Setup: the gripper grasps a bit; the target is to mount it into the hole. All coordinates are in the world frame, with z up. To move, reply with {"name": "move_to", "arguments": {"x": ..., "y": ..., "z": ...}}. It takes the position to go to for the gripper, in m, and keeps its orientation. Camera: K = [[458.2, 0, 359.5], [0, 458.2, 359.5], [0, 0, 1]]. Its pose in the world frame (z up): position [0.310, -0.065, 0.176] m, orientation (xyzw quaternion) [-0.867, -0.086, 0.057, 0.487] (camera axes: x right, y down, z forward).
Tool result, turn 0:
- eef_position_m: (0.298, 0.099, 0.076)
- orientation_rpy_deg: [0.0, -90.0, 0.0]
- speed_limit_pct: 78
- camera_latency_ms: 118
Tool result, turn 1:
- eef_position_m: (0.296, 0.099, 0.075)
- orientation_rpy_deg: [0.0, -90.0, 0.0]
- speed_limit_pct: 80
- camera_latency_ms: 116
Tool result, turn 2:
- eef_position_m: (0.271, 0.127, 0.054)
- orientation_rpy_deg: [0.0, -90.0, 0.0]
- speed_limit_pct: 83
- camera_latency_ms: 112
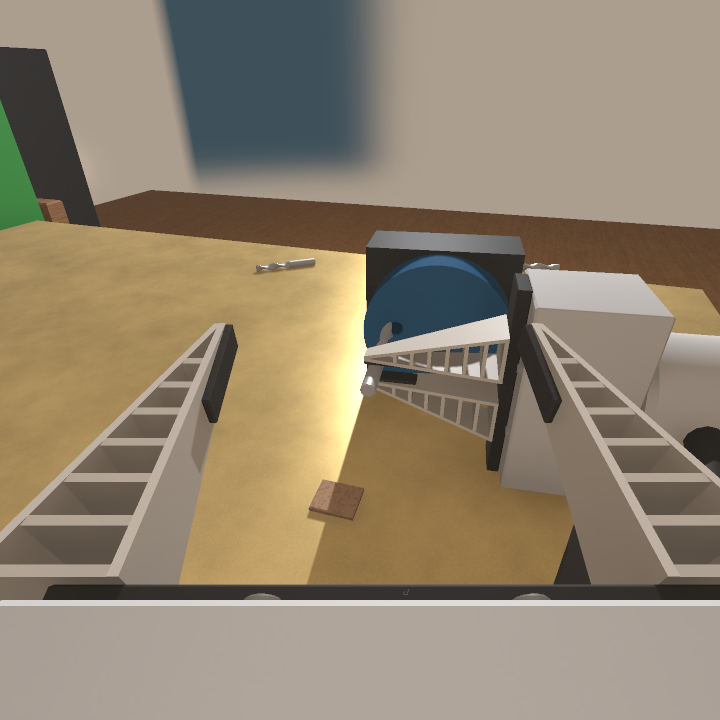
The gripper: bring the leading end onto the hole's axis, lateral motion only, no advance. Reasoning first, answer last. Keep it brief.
Now at (0.271, 0.127, 0.054)
Move by (0.004, 0.000, -0.001)
x: 0.271 + 0.004 = 0.275
y: 0.127 + 0.000 = 0.127
z: 0.054 - 0.001 = 0.053
Answer: {"name": "move_to", "arguments": {"x": 0.275, "y": 0.127, "z": 0.053}}
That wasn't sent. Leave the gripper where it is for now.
{"name": "move_to", "arguments": {"x": 0.271, "y": 0.127, "z": 0.054}}
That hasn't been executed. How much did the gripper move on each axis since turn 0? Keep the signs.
(-0.027, 0.028, -0.022)
